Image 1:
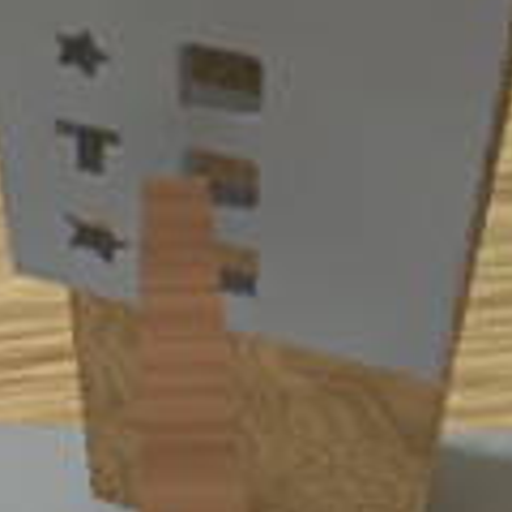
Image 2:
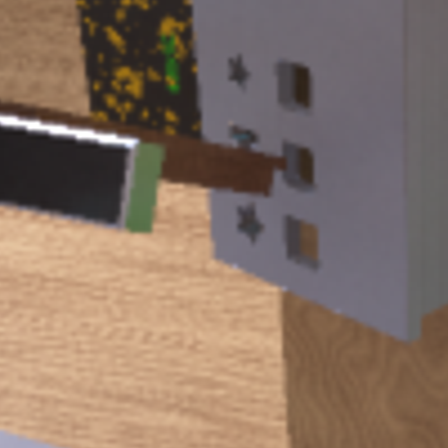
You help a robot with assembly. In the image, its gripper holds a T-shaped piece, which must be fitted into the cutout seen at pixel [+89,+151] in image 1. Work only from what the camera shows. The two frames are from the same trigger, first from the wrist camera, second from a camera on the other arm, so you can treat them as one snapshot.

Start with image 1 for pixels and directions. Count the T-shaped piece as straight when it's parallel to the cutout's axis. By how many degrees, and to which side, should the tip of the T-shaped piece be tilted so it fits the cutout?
9.8° to the right
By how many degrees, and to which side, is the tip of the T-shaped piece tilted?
9.8° to the left
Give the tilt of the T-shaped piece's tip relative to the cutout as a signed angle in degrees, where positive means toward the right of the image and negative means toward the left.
-9.8°
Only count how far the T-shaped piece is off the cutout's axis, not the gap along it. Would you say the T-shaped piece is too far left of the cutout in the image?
No
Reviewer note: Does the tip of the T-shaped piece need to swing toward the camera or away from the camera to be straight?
The tip needs to swing 28.6° toward the camera.
